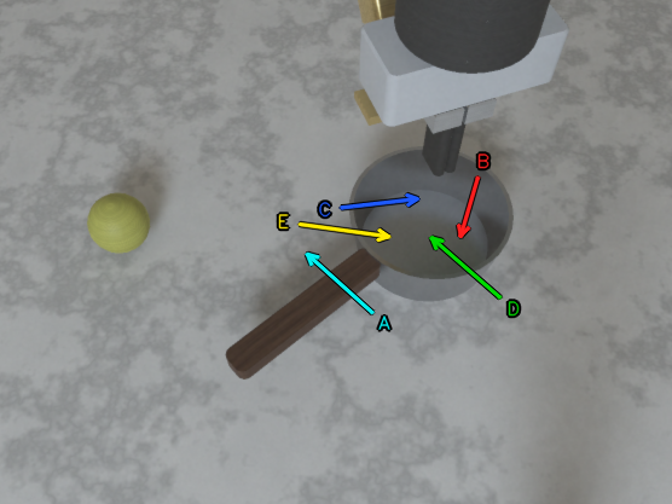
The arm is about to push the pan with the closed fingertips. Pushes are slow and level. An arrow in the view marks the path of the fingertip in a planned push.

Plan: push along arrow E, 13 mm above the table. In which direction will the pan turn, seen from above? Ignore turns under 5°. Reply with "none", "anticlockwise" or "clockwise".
none
